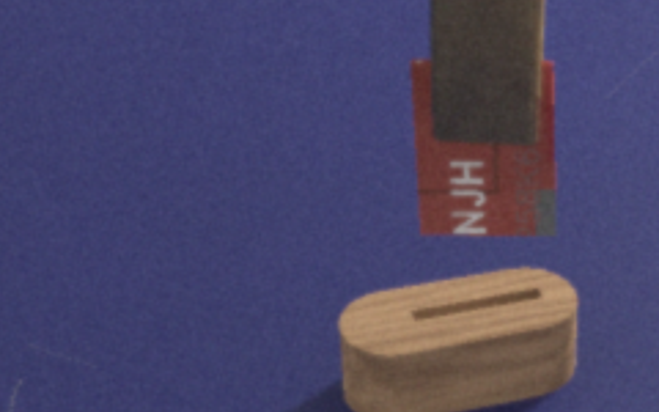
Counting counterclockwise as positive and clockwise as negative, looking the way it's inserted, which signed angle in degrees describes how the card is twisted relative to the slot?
-21°

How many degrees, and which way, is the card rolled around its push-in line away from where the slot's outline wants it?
21° clockwise.

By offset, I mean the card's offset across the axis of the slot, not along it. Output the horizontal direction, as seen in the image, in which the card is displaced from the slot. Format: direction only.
right

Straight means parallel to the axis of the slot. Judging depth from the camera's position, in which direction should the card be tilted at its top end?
Toward the camera's position

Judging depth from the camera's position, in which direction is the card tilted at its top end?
Away from the camera's position

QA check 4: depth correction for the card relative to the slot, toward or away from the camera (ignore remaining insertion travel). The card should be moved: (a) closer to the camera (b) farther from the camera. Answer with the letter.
b

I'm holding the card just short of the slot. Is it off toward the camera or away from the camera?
It's off toward the camera.
